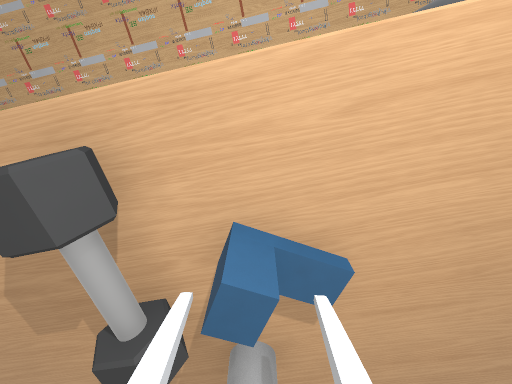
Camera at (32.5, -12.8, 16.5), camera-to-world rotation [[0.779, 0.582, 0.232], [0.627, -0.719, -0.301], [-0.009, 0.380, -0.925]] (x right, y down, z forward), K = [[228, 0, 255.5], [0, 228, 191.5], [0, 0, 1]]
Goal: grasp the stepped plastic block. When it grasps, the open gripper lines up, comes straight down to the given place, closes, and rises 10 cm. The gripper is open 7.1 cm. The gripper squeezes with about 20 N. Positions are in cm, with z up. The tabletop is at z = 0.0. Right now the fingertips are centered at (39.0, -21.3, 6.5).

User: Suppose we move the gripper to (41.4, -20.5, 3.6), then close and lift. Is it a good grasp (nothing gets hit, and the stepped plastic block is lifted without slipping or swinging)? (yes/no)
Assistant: no
